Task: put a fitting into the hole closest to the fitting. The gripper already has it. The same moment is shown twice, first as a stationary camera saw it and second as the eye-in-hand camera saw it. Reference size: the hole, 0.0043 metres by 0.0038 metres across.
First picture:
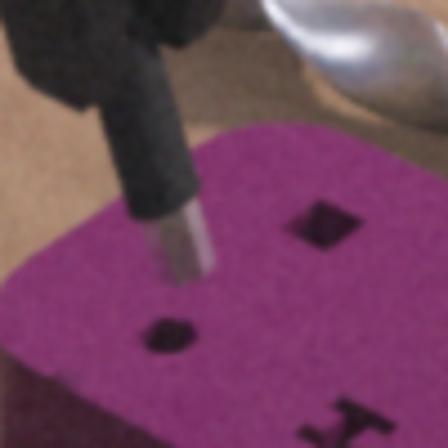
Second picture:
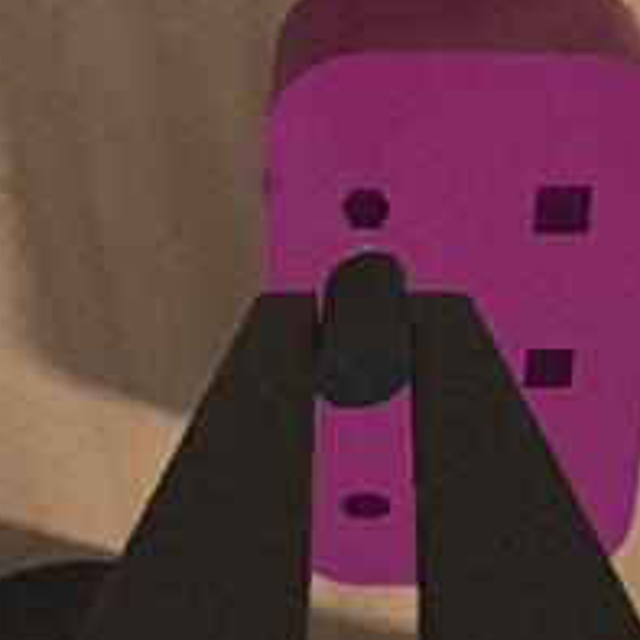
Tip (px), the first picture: [187, 273]
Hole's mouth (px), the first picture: [168, 336]
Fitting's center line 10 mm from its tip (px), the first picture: [146, 138]
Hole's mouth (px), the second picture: [365, 209]
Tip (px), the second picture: [366, 268]
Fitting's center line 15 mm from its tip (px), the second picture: [364, 316]
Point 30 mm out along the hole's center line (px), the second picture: [365, 447]
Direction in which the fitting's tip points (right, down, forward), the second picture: [0.01, -0.20, 0.98]
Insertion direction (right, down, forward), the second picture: [0.00, -0.52, 0.85]
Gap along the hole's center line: 5.9 mm
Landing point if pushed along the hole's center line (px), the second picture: [366, 229]
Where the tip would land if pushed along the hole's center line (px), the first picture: [189, 346]

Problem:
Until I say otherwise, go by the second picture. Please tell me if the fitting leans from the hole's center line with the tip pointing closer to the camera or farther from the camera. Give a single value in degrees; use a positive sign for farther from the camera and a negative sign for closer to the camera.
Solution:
20

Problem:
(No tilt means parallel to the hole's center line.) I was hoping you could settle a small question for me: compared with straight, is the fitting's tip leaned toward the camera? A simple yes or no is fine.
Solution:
No

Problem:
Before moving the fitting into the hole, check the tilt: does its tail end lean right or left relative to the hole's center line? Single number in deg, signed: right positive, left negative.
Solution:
0

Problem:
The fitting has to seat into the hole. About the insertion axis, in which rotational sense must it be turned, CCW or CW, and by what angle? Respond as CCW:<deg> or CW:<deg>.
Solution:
CW:23

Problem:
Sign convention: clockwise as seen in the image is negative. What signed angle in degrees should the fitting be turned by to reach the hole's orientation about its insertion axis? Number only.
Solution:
-23

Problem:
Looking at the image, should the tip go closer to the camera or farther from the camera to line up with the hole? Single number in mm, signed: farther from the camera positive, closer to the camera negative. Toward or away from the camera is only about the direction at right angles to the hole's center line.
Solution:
-1.9

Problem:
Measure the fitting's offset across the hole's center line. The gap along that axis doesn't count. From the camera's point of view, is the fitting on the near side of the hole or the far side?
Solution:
The far side.
